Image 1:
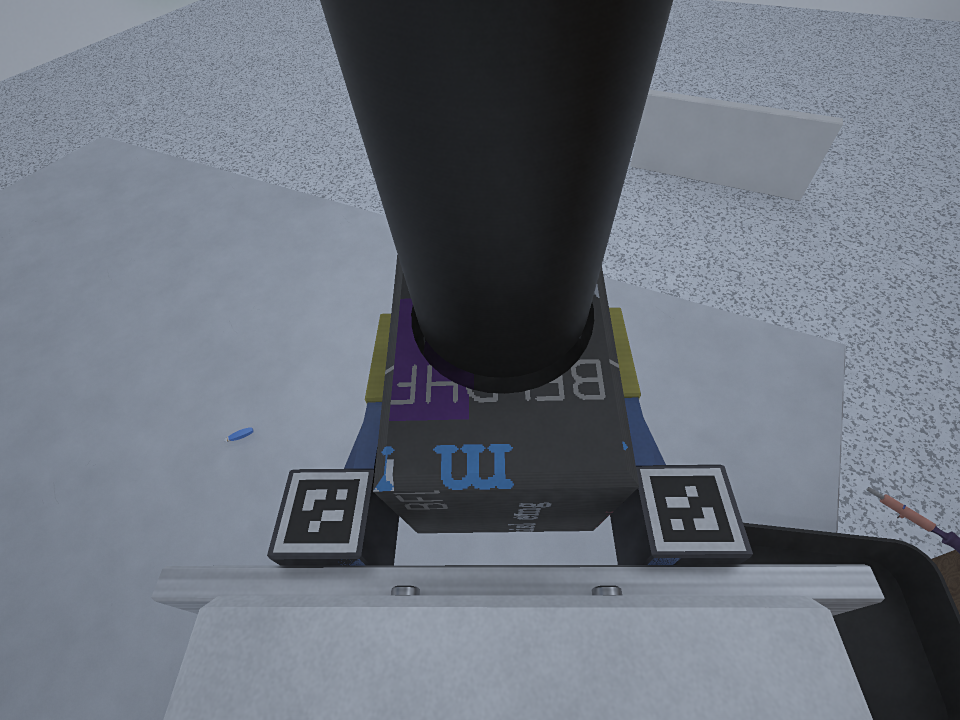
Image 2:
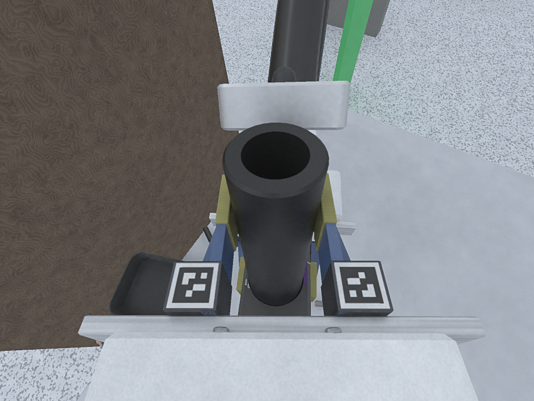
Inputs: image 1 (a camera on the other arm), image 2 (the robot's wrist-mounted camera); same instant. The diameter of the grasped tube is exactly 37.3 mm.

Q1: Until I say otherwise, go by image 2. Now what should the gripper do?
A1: Shift the grasped tube 1.3 mm away from the viewer. Then guide it straight in.
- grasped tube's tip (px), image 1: x=501, y=301
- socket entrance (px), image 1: x=501, y=310
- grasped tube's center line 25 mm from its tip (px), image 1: x=500, y=215
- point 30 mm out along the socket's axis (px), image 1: x=500, y=205
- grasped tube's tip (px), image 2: x=275, y=278
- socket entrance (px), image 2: x=275, y=277
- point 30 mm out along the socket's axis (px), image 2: x=275, y=260
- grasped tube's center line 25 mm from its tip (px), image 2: x=275, y=264
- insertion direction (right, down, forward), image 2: [0.03, 0.60, 0.80]
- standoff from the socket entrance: 1.7 mm
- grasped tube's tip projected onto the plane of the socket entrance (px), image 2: x=275, y=279
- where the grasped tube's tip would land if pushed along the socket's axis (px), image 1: x=501, y=305
